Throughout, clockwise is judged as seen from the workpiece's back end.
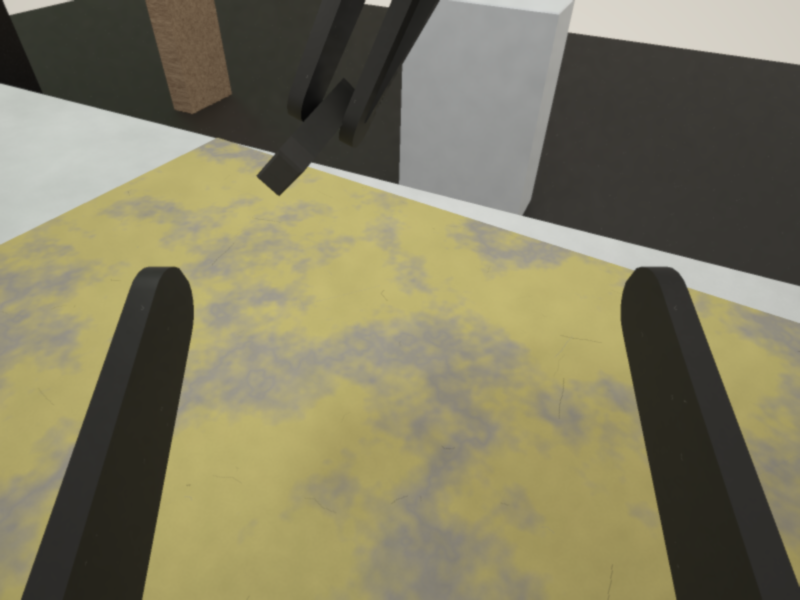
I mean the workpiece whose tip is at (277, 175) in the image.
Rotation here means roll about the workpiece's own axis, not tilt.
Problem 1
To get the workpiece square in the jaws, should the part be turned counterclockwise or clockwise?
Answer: Clockwise
